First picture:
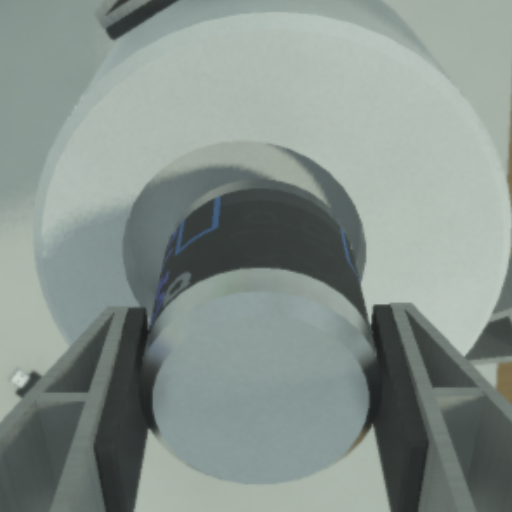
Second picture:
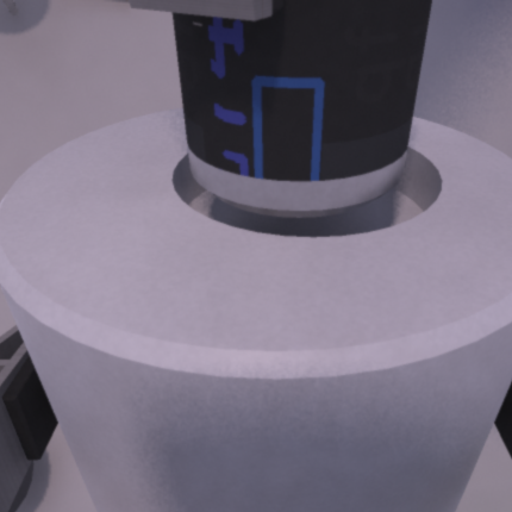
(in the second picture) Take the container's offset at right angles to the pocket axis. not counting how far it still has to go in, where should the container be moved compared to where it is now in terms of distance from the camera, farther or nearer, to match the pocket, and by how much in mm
farther, 2.0 mm
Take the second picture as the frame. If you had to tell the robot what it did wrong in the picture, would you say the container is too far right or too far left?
I'd say it's too far left.
